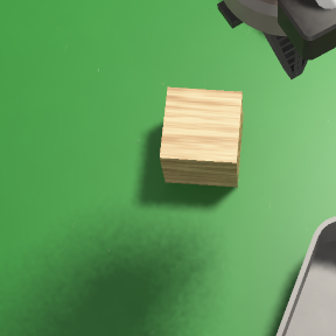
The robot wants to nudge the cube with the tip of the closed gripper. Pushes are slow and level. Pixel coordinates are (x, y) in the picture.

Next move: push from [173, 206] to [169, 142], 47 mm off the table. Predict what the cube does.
It slides, and turns clockwise by about 25° (seen from above).

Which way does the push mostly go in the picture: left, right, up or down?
up
